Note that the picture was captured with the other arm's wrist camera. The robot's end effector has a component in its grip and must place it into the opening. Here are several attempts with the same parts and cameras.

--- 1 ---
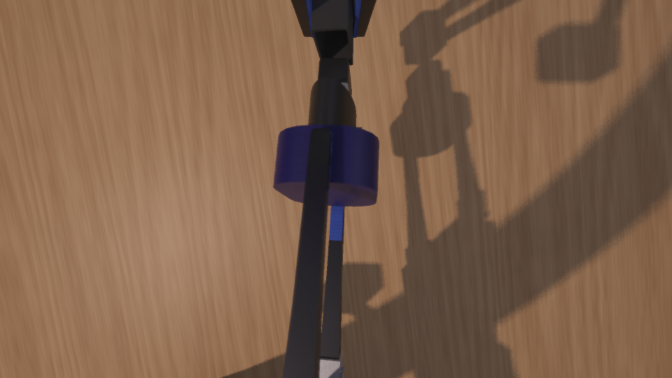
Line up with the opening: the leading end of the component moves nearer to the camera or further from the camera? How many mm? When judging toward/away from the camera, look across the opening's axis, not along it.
nearer, 6.8 mm

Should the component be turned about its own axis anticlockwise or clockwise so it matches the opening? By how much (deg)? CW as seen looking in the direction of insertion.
0.0 degrees

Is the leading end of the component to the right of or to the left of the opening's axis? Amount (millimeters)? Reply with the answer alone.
right, 1.5 mm

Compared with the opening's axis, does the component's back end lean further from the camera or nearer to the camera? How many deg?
nearer, 5.7 degrees

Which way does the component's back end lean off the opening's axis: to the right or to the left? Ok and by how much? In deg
left, 2.7 degrees
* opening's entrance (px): (334, 49)
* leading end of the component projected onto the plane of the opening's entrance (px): (337, 57)
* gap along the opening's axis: 9.2 mm

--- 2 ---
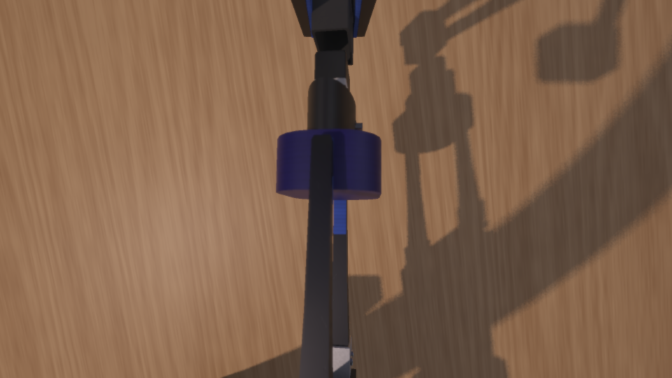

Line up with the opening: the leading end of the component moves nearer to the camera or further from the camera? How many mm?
0.0 mm

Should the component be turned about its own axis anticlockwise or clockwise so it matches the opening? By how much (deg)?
0.0 degrees

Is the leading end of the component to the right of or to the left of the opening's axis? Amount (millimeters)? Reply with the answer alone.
0.0 mm

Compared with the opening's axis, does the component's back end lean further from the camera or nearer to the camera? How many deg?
0.0 degrees

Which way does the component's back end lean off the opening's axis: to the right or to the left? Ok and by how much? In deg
0.0 degrees
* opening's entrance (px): (334, 49)
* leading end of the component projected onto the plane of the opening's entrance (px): (334, 49)
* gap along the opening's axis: 8.5 mm

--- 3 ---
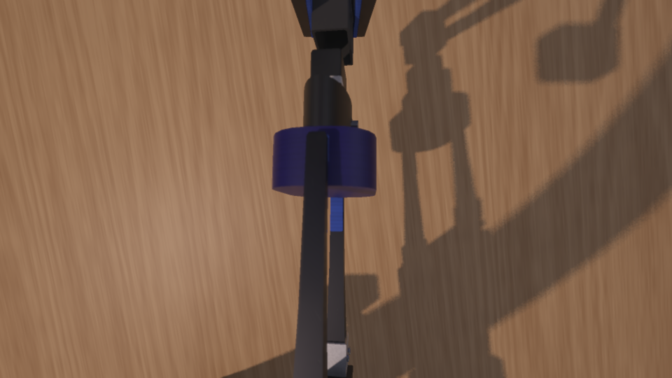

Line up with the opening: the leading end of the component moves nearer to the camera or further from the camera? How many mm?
nearer, 1.0 mm

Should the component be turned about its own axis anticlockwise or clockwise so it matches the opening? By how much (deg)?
0.0 degrees

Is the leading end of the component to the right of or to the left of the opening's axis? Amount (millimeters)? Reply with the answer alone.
left, 1.8 mm

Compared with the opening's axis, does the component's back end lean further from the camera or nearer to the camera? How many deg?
0.0 degrees

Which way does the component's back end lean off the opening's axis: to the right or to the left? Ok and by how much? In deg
0.0 degrees
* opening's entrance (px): (334, 49)
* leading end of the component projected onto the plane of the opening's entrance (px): (330, 50)
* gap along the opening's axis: 7.1 mm

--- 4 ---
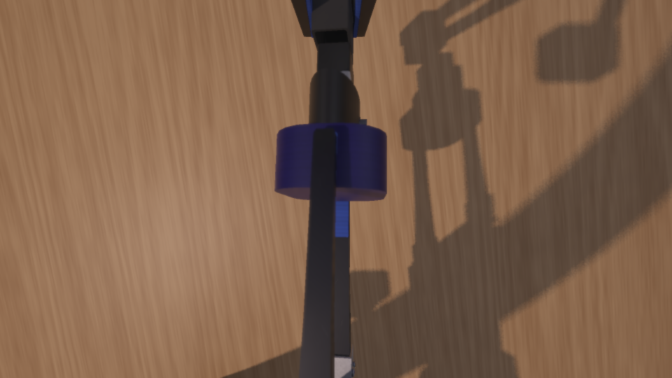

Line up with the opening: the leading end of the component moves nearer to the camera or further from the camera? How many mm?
further, 6.2 mm

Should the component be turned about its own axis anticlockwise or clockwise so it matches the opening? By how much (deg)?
0.0 degrees

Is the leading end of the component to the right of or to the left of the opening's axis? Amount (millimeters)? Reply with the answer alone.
right, 1.5 mm

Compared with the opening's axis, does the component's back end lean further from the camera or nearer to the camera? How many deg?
nearer, 1.0 degrees

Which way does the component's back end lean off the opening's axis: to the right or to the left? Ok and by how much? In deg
left, 0.5 degrees
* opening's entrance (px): (334, 49)
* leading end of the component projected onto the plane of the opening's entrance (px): (337, 41)
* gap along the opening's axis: 9.1 mm

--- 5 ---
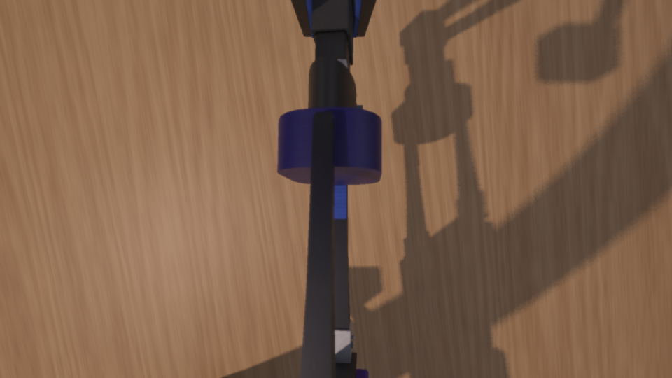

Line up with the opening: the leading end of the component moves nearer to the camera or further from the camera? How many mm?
0.0 mm

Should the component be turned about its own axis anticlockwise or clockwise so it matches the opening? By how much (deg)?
0.0 degrees

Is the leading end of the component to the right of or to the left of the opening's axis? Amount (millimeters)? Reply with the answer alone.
right, 0.1 mm

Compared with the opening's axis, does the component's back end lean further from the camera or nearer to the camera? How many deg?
further, 0.2 degrees

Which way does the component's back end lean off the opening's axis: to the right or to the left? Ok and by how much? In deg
right, 0.2 degrees
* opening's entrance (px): (334, 49)
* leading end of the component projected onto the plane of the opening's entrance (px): (334, 49)
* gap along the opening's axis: 0.2 mm

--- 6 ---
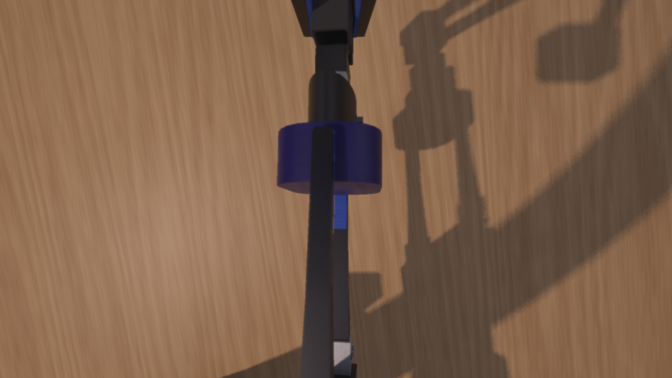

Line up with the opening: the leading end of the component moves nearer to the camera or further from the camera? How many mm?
further, 0.1 mm

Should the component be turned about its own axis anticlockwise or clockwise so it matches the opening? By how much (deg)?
0.0 degrees

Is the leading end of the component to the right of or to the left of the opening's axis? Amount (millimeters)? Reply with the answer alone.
right, 0.2 mm

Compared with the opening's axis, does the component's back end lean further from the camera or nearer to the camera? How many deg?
0.0 degrees

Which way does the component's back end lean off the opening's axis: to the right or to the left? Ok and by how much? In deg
right, 0.2 degrees
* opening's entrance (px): (334, 49)
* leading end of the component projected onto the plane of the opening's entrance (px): (334, 49)
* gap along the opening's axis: 5.7 mm
